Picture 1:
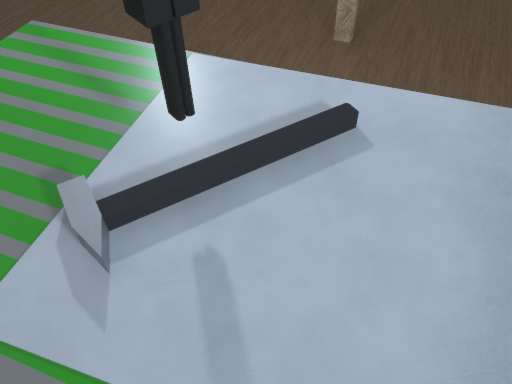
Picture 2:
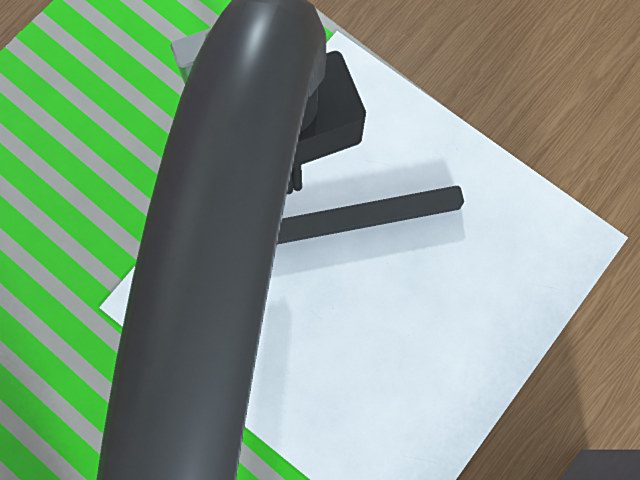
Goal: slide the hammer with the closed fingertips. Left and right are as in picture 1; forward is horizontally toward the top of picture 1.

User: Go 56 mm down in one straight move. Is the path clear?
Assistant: No.
